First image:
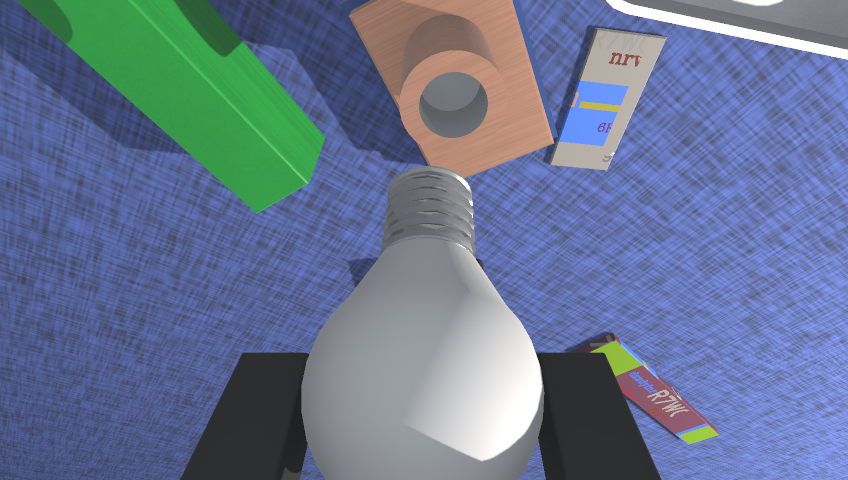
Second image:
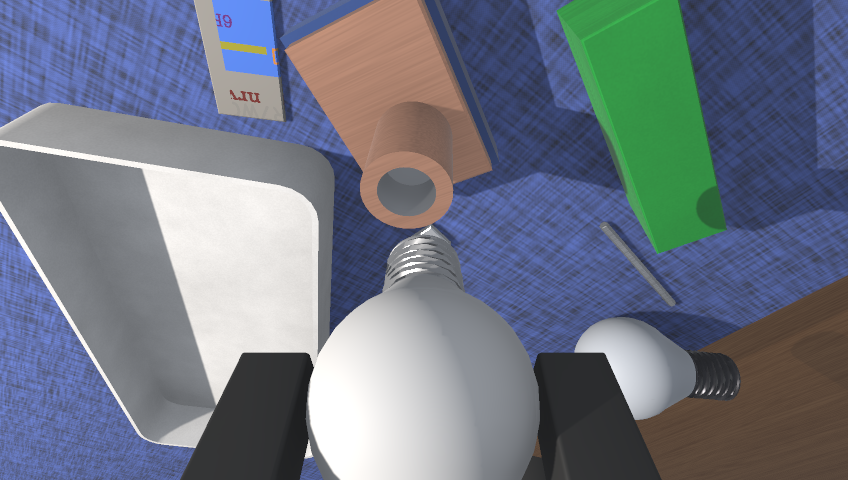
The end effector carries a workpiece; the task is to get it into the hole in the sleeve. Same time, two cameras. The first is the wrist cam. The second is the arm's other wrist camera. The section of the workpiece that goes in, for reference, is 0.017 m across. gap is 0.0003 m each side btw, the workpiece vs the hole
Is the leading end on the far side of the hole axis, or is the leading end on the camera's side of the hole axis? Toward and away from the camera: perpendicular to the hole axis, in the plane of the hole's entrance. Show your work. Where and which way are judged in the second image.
The second image: leading end at [423, 265], hole at [406, 192]
The first image: leading end at [430, 194], hole at [453, 106]
Let g be the gap along the axis, d the offset away from the second image's camera, and s the offset to the right in the second image
s ≈ 6.2 mm
In the second image it looks 15.8 mm out along the axis: 0.58 g + 0.82 d - 0.04 s = 15.8
In the first image it looks 15.6 mm out along the axis: 0.41 g - 0.88 d - 0.26 s = 15.6
Solving: g = 33.4 mm, d = -4.0 mm
Answer: camera's side

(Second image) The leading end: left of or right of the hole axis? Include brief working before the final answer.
Leading end at [423, 265], hole at [406, 192]
Gap along the axis ≈ 33.5 mm
Pushed straight in, it lands at [428, 183]
Its miss has a component of 21.3 px right
Scale that way ≈ 3.42 px/mm
Offset = 21.3 / 3.42 = 6.2 mm
Answer: right

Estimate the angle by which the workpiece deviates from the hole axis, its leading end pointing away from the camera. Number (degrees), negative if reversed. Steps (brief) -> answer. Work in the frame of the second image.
If it were straight, the workpiece would be seen about 45° from end-on
It's seen about 32° from end-on
Its back end leans 45 - 32 = 13° towards the camera, so its leading end points away from the camera
Answer: 13

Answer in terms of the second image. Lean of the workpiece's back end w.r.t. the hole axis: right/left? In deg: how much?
right, 1°
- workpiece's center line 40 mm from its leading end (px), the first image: [422, 406]
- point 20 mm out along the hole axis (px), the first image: [459, 144]
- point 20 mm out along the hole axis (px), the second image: [400, 237]
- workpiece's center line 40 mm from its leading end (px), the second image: [423, 413]
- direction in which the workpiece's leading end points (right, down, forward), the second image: [-0.02, -0.46, 0.89]
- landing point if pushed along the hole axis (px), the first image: [427, 119]

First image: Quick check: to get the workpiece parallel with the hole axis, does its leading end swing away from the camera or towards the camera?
away
